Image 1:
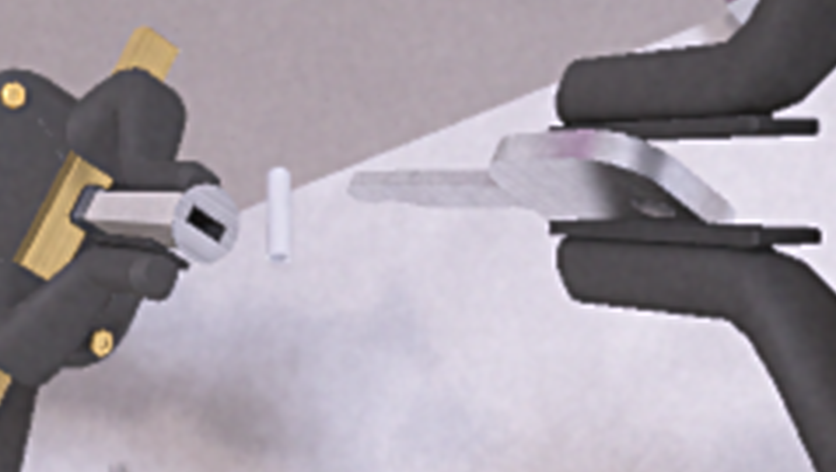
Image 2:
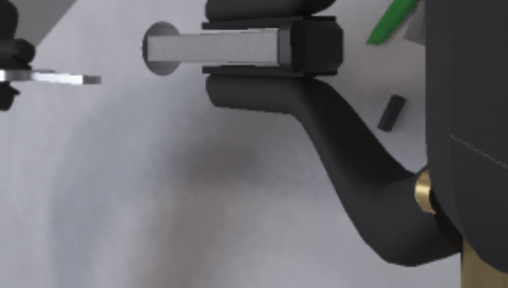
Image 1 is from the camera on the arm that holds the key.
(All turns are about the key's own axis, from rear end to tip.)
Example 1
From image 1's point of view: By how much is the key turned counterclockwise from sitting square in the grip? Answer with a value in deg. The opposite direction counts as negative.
-29

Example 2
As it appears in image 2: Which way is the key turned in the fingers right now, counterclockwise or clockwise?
Counterclockwise
